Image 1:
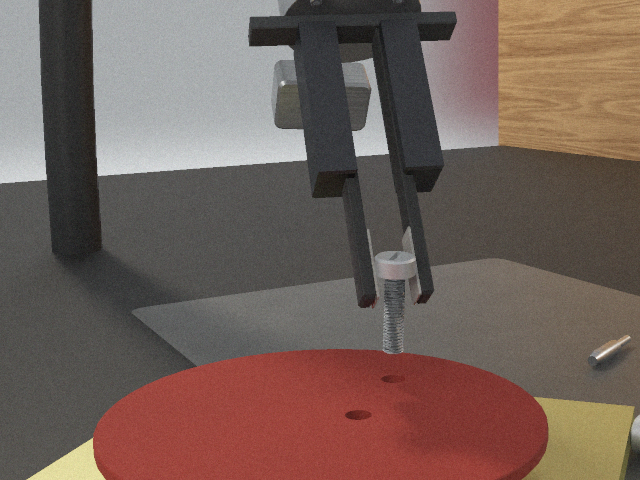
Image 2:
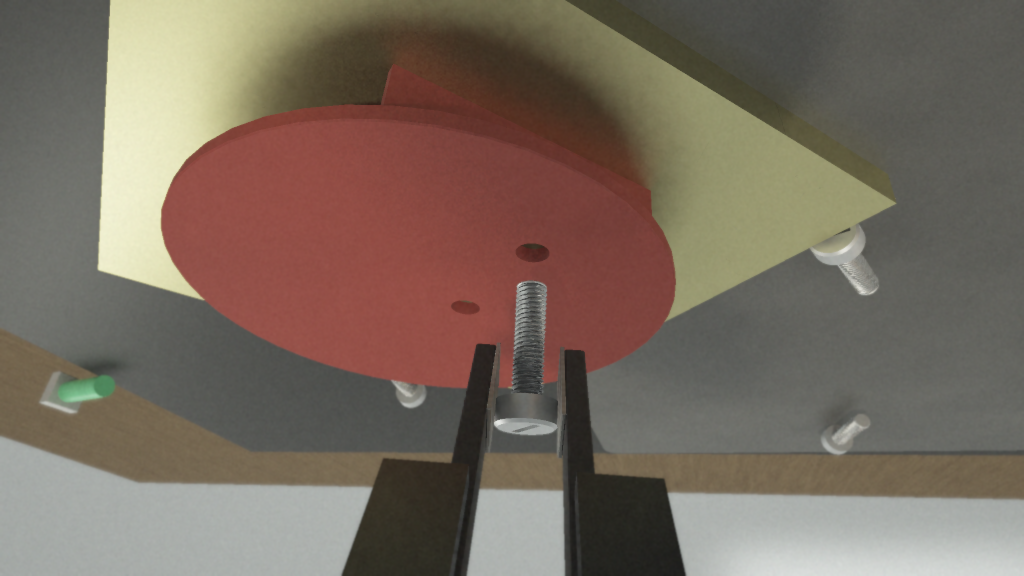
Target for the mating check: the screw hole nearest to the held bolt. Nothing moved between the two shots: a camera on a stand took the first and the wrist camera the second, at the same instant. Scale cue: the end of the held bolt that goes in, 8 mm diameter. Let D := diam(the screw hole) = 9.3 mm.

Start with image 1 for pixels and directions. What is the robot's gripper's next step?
Swing the held bolt's back end 2° left and 5° away from the camera, pivoting on its tip. Move the held bolt 1 mm toward the camera. Then push it straight in.

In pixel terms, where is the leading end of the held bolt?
(393, 350)

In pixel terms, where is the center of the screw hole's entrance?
(393, 378)

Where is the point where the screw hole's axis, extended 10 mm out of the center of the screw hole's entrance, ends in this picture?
(392, 353)

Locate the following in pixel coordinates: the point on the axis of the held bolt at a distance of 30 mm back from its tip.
(394, 274)

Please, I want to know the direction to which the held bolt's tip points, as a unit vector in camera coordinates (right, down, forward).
[0.00, 0.96, 0.27]

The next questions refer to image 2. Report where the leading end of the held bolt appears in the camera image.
(531, 286)

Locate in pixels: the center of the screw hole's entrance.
(532, 253)

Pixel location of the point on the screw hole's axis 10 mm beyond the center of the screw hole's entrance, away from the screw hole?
(530, 284)

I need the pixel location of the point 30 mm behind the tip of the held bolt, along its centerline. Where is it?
(526, 398)

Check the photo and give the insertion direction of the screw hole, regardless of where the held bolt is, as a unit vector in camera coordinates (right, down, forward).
[0.07, -0.86, 0.50]

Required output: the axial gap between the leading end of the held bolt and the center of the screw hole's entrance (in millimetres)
11 mm

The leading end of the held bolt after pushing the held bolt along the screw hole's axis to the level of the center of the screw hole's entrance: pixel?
(534, 251)

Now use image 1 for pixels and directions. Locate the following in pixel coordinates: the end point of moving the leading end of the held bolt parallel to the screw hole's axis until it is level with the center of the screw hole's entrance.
(393, 378)

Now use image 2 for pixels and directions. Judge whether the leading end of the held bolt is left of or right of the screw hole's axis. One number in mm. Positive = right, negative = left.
0

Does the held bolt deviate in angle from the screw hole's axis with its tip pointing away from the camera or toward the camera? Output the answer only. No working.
Toward
